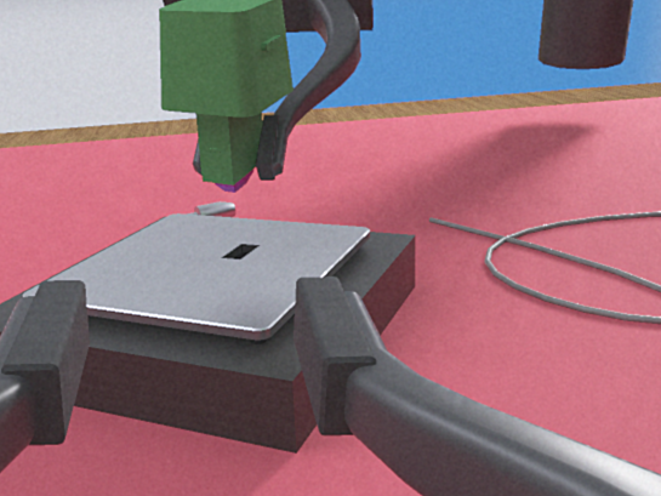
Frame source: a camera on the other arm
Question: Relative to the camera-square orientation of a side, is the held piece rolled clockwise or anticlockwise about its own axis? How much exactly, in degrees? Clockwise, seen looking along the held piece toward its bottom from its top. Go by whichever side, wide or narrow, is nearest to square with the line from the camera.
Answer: 28° clockwise
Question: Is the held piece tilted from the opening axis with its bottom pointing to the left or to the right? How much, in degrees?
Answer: 0°
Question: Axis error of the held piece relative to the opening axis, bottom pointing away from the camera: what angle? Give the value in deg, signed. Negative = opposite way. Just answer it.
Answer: 8
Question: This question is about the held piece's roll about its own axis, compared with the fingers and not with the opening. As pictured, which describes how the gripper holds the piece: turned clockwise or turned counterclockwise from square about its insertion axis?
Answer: It's held turned clockwise from square.
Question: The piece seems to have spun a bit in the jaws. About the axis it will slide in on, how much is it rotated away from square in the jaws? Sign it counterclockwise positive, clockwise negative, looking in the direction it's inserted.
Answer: -14°
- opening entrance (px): (240,251)
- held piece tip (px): (235,187)
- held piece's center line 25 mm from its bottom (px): (230,121)
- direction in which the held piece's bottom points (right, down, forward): [0.06, 0.88, 0.47]
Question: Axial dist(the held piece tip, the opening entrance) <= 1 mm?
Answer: no
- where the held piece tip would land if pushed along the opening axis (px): (240,251)
